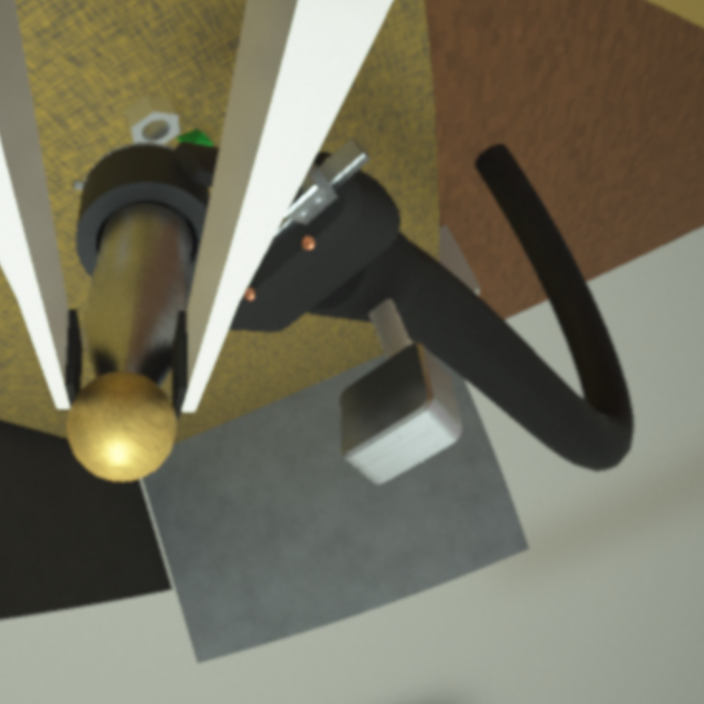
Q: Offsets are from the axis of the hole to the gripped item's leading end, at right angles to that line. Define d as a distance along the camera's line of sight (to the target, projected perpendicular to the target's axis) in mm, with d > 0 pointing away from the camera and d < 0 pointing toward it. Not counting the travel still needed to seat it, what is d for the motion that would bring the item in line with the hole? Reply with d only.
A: 2.4
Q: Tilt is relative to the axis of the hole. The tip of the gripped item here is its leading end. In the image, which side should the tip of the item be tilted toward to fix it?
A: Left
